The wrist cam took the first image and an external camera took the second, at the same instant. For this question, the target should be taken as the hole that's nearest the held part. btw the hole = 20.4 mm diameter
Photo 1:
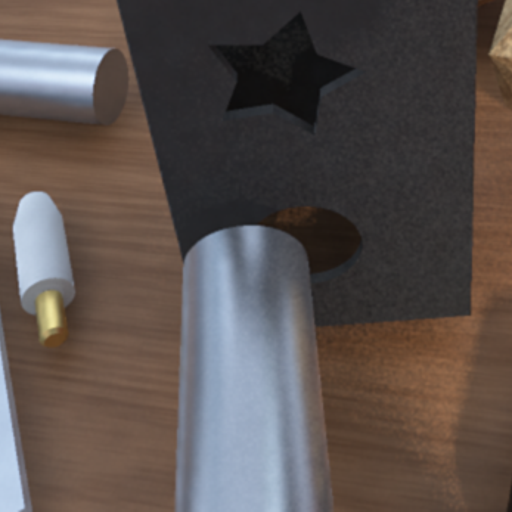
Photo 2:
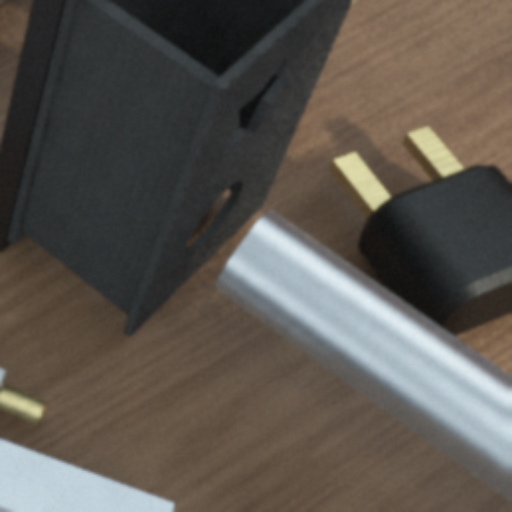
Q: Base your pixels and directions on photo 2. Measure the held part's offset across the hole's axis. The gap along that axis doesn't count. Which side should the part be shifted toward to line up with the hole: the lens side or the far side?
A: the far side
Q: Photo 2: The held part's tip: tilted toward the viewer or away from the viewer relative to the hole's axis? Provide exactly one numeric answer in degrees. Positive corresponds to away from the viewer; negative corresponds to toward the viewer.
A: -5
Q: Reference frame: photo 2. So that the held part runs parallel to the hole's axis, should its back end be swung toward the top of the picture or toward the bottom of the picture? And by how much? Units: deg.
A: down, 1 degree
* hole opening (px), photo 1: (305, 246)
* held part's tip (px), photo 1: (246, 266)
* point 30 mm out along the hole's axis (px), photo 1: (306, 408)
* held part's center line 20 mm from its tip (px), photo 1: (250, 385)
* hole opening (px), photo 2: (213, 219)
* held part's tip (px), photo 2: (242, 248)
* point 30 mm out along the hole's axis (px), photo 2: (329, 304)
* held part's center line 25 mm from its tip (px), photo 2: (346, 322)
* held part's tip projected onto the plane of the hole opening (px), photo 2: (200, 216)
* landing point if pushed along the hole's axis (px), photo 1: (249, 213)
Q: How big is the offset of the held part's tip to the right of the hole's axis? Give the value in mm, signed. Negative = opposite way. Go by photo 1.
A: -9.9
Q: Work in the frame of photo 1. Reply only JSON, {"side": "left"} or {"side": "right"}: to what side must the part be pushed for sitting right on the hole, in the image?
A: {"side": "right"}
